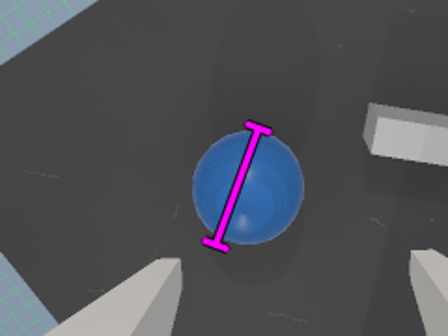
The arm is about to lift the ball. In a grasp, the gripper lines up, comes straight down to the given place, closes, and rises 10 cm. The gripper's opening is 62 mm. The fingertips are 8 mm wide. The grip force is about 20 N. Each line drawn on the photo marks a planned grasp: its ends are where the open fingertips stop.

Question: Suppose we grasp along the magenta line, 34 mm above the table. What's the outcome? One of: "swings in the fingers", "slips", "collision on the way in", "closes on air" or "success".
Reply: success
